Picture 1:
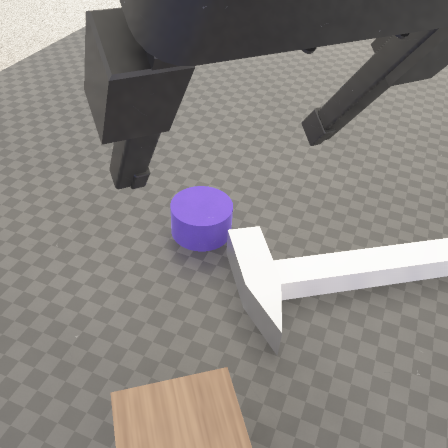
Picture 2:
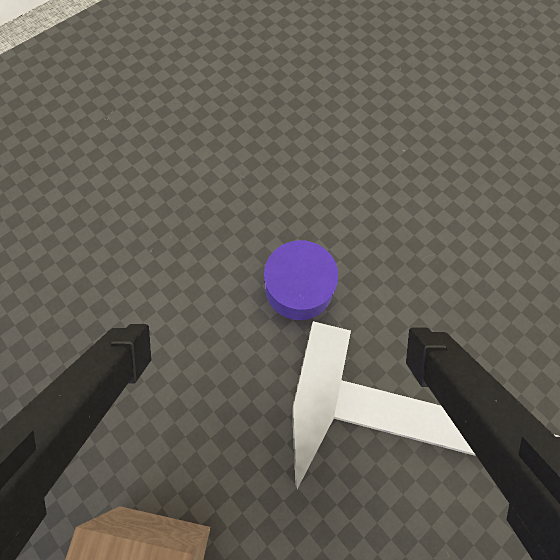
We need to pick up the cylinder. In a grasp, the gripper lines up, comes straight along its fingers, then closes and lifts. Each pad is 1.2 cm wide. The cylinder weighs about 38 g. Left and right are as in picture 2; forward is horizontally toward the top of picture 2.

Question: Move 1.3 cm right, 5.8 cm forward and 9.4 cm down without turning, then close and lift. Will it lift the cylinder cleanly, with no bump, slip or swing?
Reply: Yes.

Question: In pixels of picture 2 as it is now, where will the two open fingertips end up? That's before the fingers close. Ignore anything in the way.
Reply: (224, 282) and (373, 284)

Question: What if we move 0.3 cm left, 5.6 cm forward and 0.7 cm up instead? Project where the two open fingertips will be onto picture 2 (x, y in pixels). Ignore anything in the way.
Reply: (152, 200) and (388, 203)

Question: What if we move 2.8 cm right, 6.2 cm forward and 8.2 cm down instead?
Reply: (248, 269) and (402, 271)

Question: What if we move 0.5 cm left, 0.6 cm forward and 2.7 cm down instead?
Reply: (158, 342) and (374, 345)

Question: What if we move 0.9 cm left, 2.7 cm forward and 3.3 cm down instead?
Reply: (159, 300) and (360, 302)

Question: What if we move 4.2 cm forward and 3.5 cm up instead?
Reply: (133, 191) and (425, 195)

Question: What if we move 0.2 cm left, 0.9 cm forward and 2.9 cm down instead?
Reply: (167, 336) and (380, 339)

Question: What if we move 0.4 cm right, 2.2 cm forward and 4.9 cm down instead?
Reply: (191, 318) and (379, 321)

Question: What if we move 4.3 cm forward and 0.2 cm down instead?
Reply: (164, 239) and (393, 242)
